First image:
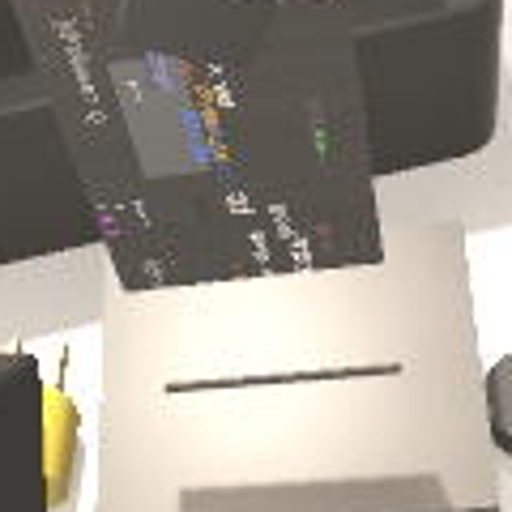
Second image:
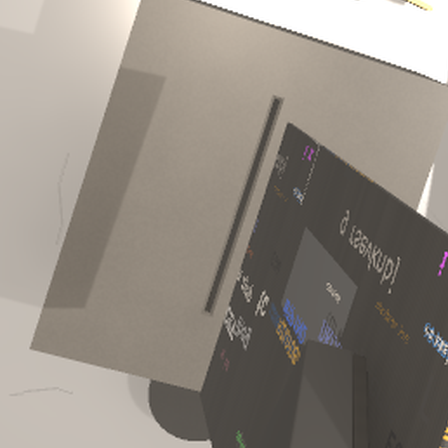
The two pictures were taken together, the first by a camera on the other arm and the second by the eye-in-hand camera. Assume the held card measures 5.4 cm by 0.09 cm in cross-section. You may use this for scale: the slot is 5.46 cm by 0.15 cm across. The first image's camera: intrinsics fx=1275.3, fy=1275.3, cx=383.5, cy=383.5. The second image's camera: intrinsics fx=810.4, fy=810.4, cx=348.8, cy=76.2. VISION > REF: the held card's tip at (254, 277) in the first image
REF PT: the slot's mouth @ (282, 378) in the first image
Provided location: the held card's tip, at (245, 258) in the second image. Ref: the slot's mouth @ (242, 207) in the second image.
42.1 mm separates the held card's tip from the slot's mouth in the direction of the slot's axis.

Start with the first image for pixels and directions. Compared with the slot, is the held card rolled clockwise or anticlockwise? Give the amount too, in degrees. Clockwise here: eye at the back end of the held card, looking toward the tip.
0°
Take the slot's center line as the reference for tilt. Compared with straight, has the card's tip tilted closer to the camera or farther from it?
Closer to the camera.
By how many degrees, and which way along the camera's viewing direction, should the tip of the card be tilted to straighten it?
9° away from the camera
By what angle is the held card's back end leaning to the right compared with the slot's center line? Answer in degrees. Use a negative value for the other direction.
-1
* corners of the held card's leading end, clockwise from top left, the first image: (131, 289), (377, 261), (378, 264), (131, 292)
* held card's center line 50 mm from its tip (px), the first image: (202, 83)
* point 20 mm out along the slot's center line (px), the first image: (272, 333)
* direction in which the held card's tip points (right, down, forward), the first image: [0.10, 0.61, 0.79]
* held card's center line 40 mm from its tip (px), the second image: (292, 347)
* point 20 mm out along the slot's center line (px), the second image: (242, 231)
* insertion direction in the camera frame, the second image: [-0.14, -0.10, 0.99]
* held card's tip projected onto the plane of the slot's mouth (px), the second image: (243, 202)
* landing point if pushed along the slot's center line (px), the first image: (277, 379)
